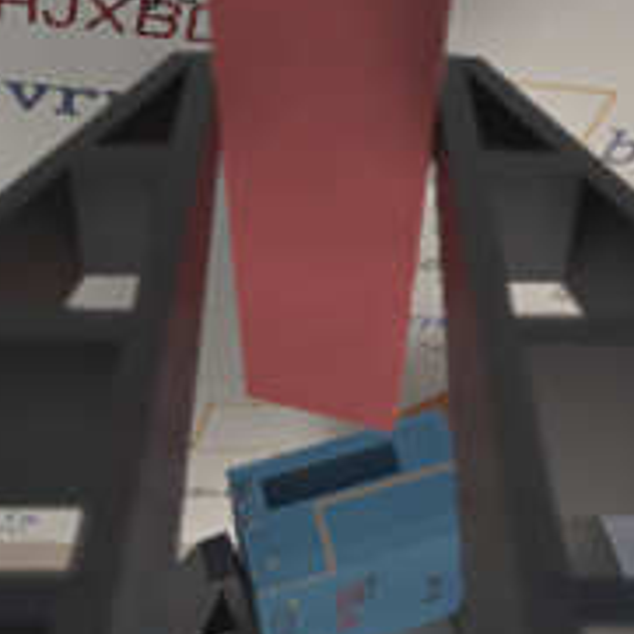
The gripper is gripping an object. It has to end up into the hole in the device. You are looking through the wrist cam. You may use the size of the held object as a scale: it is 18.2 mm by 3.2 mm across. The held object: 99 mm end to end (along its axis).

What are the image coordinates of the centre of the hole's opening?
(331, 475)
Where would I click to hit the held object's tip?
(322, 403)
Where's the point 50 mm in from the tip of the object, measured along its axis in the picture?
(325, 164)
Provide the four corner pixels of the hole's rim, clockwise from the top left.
(259, 479), (392, 440), (403, 471), (267, 511)
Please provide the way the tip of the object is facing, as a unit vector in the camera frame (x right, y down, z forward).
[-0.02, 0.63, 0.77]
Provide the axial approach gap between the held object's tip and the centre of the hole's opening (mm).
28 mm
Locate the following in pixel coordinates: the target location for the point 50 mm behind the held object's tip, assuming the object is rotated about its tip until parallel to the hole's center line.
(325, 164)
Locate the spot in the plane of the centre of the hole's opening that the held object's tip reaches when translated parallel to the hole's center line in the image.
(320, 487)
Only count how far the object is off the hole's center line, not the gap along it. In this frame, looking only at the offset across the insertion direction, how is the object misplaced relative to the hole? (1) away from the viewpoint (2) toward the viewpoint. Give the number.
2
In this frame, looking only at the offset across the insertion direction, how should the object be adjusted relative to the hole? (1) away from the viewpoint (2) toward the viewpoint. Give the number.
1
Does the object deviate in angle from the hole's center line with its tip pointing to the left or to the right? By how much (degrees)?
0°
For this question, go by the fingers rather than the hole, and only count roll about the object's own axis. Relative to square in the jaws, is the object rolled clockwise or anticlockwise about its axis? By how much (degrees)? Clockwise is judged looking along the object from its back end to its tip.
clockwise, 14°
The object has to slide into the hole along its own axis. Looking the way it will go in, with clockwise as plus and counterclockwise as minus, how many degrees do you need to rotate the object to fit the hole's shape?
-31°
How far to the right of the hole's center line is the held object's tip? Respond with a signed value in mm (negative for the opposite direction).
-1
